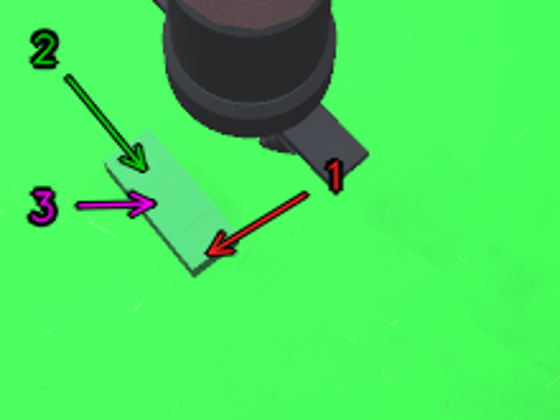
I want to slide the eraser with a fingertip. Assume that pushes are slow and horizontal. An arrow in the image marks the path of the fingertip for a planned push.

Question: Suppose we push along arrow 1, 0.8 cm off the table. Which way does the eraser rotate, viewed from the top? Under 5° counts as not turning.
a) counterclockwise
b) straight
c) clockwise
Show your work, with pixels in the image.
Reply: The push goes from (305, 194) to (209, 253).
In the image, it goes mostly left.
The center of mass is at (171, 202).
The push's line passes below the center of mass.
Pushing left, below the center of mass, turns it clockwise.
Answer: c
